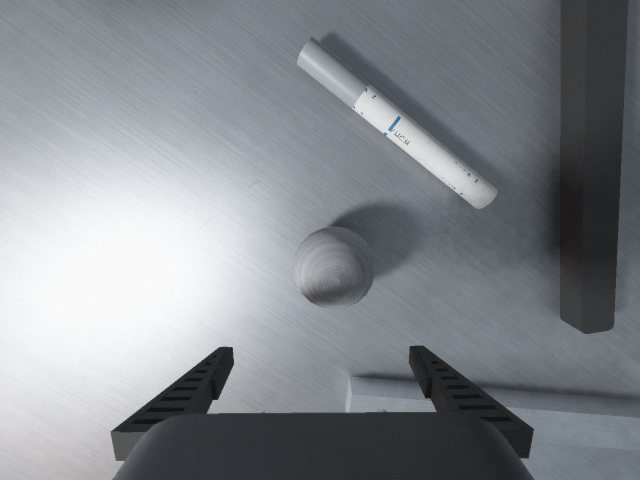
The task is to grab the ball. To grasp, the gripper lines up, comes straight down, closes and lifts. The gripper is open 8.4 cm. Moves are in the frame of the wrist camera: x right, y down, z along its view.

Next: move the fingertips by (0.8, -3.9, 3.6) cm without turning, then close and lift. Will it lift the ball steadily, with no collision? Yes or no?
Yes

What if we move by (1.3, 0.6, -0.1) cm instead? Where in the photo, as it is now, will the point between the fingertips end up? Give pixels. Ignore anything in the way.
(348, 367)

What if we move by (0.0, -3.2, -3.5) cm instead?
(321, 302)
